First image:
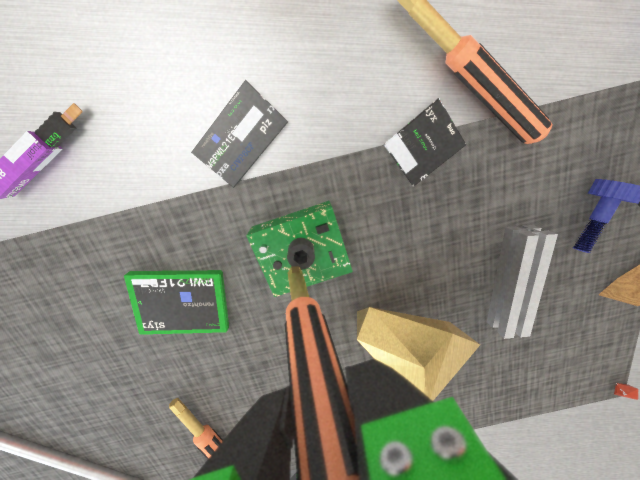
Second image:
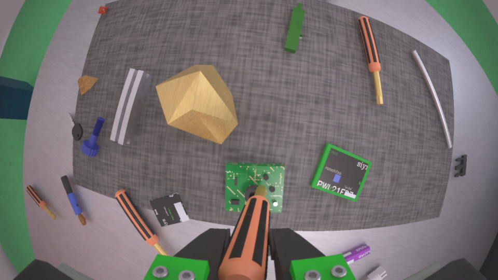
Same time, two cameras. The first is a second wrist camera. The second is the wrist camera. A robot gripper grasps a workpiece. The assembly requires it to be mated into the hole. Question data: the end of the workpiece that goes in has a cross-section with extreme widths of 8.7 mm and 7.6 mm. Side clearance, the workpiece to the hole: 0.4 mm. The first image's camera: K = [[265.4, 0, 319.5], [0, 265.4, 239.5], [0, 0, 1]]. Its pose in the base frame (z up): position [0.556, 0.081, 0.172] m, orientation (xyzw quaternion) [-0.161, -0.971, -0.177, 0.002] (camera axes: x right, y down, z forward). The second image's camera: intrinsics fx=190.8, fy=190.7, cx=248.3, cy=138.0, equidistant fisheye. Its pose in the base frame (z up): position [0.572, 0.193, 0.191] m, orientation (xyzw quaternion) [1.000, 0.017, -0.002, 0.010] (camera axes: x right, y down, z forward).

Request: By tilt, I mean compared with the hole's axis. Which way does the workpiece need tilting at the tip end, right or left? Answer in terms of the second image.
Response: Left
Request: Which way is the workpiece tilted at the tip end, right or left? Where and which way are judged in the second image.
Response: Right
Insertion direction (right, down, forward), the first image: [-0.06, -0.34, 0.94]
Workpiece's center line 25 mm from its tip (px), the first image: [299, 292]
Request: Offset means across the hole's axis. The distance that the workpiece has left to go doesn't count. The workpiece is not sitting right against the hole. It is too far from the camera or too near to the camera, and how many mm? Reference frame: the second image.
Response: Too near to the camera, by 6 mm.
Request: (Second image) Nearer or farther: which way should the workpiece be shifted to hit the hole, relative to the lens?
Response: Farther
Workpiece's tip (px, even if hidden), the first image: [294, 271]
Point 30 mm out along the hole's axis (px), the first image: [300, 282]
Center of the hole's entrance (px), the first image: [301, 257]
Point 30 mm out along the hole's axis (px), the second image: [254, 209]
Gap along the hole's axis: 1 mm
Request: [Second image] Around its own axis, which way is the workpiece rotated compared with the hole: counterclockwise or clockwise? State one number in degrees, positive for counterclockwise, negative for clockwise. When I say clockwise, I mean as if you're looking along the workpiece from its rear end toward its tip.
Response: -18
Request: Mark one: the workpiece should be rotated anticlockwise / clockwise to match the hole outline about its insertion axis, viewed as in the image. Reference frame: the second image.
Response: anticlockwise
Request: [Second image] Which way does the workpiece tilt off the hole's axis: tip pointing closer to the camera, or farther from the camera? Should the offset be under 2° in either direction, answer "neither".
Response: neither
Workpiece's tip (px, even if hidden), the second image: [261, 189]
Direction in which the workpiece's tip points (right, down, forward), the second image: [0.12, -0.01, 0.99]
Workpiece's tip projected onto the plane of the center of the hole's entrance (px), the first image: [295, 271]
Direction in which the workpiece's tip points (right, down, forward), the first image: [-0.17, -0.31, 0.94]
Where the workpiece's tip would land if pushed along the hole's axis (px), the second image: [261, 188]
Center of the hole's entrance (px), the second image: [253, 196]
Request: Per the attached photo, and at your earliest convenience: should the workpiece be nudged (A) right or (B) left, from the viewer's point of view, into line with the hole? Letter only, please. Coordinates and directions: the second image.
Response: B
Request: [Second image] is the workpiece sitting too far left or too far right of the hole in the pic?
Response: too far right
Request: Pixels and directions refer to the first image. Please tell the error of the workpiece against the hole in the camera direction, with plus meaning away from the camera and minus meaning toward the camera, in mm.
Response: +9 mm
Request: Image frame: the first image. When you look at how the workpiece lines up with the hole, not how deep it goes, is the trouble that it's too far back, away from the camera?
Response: Yes
